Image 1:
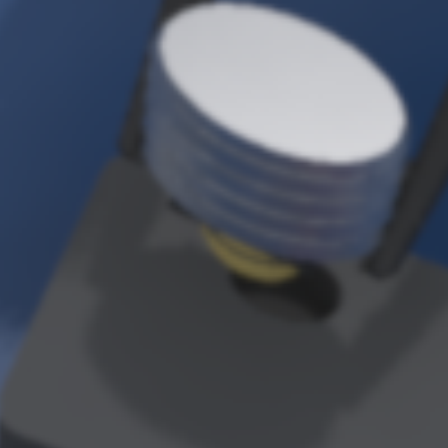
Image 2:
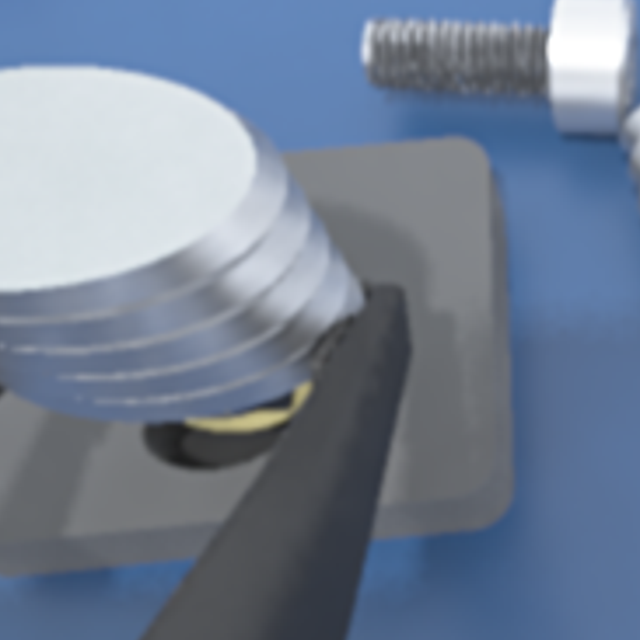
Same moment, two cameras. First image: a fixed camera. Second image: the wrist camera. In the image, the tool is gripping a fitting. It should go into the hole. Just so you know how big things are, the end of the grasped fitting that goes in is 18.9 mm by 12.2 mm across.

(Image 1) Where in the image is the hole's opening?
(285, 283)

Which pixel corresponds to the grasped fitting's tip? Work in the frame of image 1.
(253, 248)

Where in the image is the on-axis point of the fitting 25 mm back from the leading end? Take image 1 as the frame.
(266, 172)

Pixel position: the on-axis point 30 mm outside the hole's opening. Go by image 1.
(302, 194)

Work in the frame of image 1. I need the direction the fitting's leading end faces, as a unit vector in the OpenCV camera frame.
[-0.04, 0.62, 0.78]

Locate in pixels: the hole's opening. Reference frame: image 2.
(219, 422)

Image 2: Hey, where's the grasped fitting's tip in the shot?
(244, 392)

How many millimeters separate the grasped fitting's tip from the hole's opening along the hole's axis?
8 mm

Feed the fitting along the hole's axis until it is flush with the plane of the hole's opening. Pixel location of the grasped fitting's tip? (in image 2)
(267, 414)

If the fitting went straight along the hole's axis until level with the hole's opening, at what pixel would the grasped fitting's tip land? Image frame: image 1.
(249, 272)

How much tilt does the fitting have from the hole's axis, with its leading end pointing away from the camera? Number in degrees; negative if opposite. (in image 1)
0

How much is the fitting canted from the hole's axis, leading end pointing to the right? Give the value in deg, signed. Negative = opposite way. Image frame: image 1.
0

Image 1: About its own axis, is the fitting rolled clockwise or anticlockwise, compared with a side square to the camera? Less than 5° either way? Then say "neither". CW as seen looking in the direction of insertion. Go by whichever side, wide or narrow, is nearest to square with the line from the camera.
Clockwise

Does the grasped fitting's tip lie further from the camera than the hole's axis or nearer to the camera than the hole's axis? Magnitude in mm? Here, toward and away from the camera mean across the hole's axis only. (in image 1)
1 mm further

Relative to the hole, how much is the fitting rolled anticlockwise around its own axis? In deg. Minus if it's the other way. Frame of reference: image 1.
-6

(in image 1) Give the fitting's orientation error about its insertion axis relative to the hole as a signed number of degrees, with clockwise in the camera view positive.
6°
